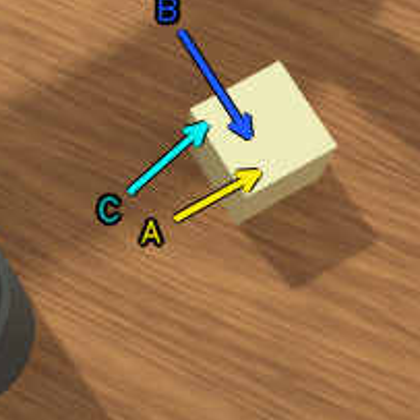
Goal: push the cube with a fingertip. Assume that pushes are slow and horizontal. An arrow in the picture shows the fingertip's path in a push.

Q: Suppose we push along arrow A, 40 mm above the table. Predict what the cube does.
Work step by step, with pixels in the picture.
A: The push goes from (177, 218) to (256, 173).
In the picture, it goes mostly right.
The center of mass is at (257, 145). Projected to the push's height, it's at (261, 132).
The push's line passes below the center of mass.
Pushing right, below the center of mass, turns it counterclockwise.
Answer: It slides, and turns counterclockwise by about 20° (seen from above).
